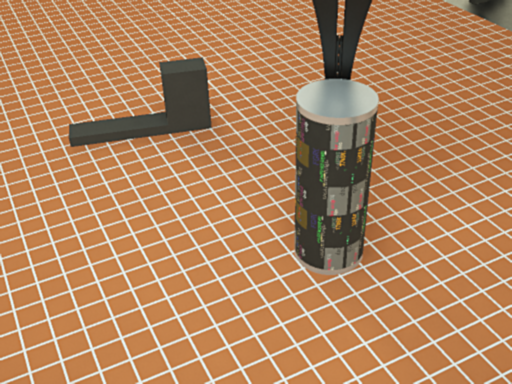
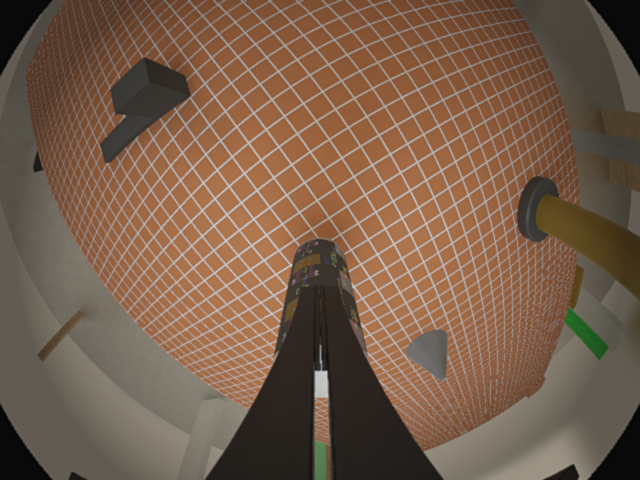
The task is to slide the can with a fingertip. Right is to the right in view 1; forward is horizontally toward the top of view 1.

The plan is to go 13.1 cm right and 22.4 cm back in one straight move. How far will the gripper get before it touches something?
About 1.2 cm
